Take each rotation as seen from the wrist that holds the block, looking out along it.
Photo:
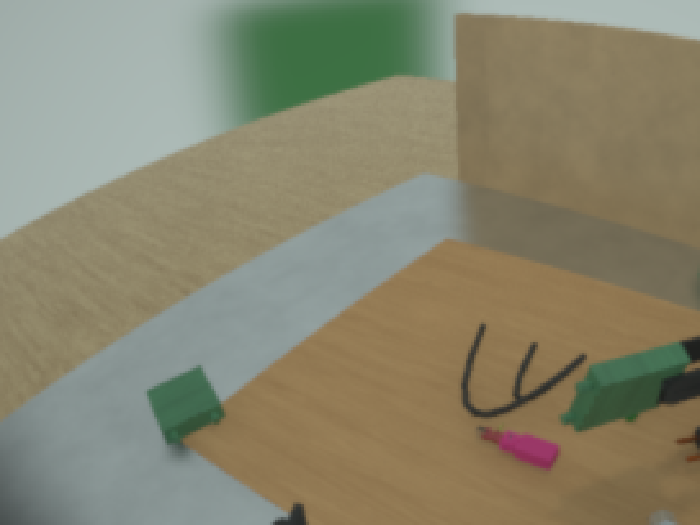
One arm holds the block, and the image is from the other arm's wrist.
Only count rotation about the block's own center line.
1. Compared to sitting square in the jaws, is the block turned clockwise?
No
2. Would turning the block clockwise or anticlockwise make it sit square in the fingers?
Clockwise
